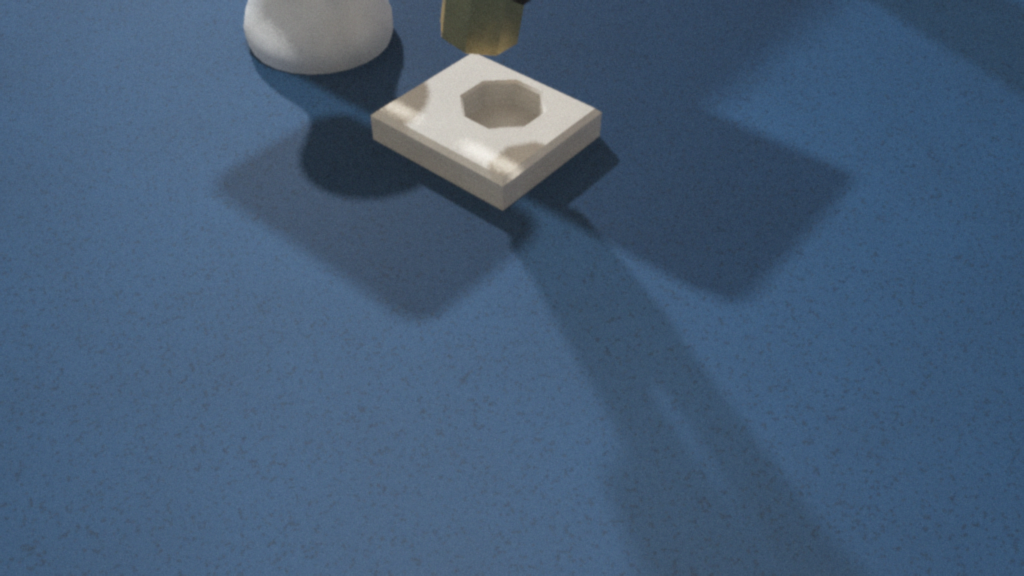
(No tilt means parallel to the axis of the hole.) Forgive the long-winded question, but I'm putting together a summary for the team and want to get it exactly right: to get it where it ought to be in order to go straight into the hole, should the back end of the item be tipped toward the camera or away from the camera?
Away

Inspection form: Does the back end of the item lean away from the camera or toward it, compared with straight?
The back end leans 4° toward the camera.

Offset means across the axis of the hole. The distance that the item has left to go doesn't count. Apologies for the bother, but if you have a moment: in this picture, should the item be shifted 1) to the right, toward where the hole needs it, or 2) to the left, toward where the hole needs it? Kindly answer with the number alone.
1

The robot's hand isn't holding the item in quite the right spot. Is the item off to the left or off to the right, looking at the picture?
It's off to the left.

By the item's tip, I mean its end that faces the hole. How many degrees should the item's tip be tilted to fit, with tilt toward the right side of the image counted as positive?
8°

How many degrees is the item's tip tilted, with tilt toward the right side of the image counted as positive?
-8°

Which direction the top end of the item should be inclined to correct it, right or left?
It should be inclined to the left.

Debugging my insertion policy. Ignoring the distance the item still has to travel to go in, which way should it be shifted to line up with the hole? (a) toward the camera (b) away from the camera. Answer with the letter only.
a

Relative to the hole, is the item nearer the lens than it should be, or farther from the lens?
Farther

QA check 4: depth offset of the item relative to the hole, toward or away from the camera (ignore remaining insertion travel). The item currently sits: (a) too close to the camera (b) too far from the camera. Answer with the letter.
b
